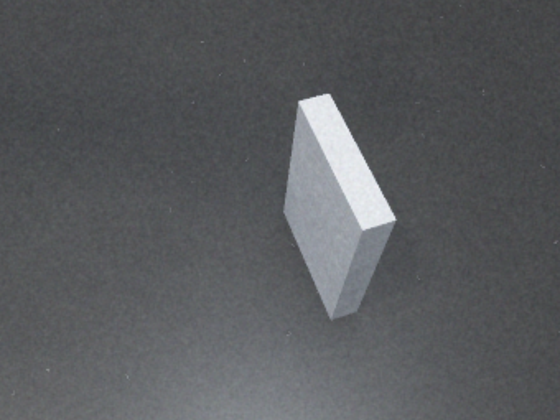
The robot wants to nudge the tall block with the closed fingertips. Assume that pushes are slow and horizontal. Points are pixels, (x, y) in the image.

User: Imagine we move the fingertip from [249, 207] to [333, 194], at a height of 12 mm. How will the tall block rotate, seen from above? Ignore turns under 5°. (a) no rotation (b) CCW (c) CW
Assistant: c

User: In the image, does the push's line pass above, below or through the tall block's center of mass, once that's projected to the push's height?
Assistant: Above it

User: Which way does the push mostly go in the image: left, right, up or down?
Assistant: right
